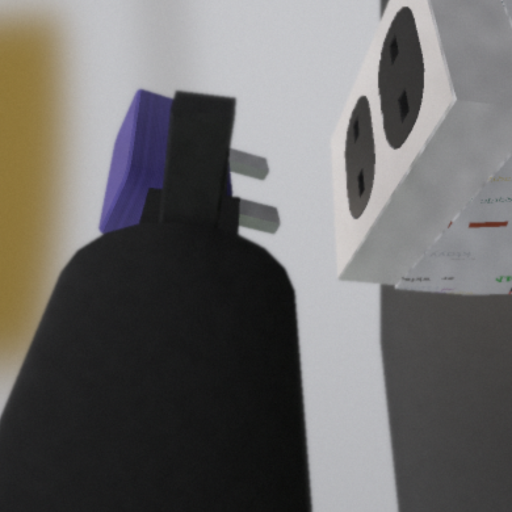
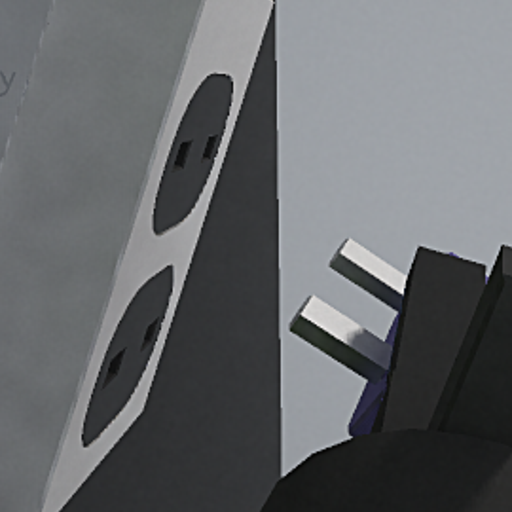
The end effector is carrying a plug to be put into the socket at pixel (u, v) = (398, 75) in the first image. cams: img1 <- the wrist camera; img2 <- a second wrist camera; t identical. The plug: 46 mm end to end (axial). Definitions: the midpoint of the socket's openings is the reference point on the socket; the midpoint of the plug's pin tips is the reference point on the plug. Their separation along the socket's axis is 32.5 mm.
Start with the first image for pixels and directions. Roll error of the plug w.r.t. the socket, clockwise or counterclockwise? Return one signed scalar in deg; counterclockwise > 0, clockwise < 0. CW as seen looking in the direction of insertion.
21
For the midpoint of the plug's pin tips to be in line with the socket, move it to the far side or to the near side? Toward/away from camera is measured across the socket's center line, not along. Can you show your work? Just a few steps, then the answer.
The first image: tip at [271, 193], socket at [398, 75]
The second image: tip at [319, 278], socket at [133, 350]
Let g be the gap along the axis, d the offset away from the first image's camera, and s the offset downward in the first image
s ≈ 38.9 mm
In the first image it looks 32.6 mm out along the axis: 0.95 g + 0.32 d - 0.04 s = 32.6
In the second image it looks -19.8 mm across the axis (down is positive): -0.97 d - 0.25 s = -19.8
Solving: g = 32.5 mm, d = 10.4 mm
=> Near side
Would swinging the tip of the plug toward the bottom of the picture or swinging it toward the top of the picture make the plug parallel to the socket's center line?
Up
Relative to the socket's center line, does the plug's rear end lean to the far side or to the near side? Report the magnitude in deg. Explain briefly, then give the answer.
If it were straight, the plug would be seen about 83° from end-on
It's seen about 67° from end-on
Its rear end leans 83 - 67 = 16° to the near side, so its tip points to the far side
=> Near side, 16°
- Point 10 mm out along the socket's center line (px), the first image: [366, 71]
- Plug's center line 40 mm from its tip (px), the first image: [140, 159]
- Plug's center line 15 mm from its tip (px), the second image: [386, 322]
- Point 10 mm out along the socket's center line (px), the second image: [181, 362]
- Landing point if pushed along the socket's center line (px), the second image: [138, 229]
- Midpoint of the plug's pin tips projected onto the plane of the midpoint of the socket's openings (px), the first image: [376, 204]
